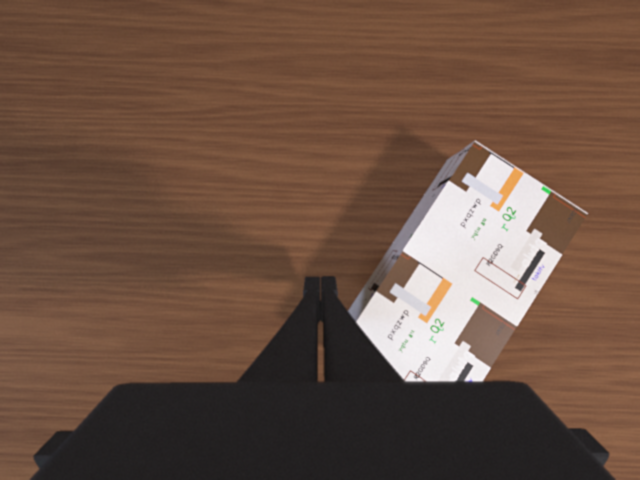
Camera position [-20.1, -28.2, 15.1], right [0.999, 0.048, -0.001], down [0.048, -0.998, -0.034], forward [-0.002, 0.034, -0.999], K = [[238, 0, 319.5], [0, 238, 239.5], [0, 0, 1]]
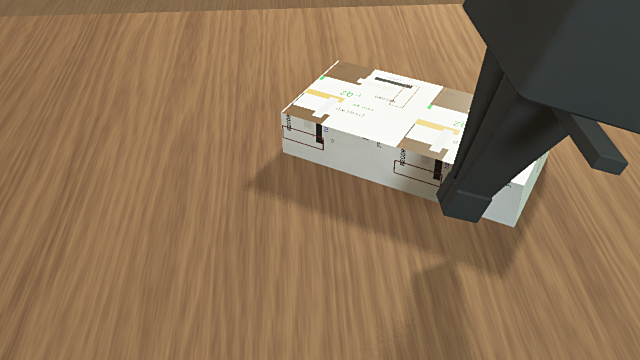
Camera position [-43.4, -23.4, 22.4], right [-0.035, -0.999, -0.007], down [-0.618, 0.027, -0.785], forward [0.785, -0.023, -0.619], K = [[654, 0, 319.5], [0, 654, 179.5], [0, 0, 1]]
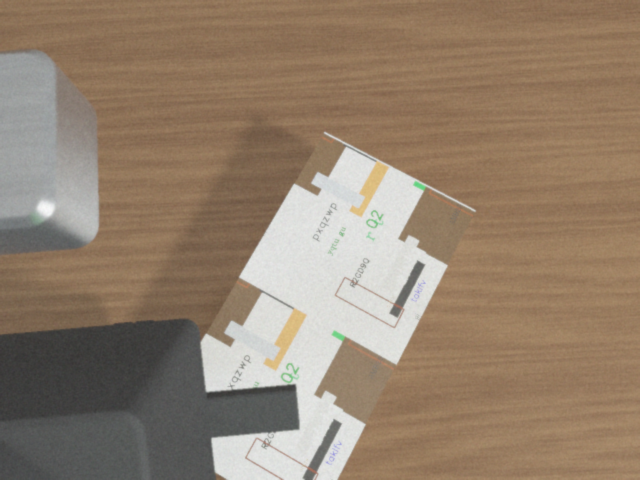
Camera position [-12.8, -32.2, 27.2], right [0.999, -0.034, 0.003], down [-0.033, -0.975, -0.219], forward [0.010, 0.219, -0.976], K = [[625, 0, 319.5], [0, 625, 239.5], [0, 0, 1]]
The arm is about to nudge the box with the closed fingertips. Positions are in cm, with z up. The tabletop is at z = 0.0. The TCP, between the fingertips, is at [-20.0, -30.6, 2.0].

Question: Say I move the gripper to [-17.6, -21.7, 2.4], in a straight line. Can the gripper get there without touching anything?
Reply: Yes

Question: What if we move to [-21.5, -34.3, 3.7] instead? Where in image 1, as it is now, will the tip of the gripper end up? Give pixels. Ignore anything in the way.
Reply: [283, 375]

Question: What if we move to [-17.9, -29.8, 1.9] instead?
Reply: [358, 279]
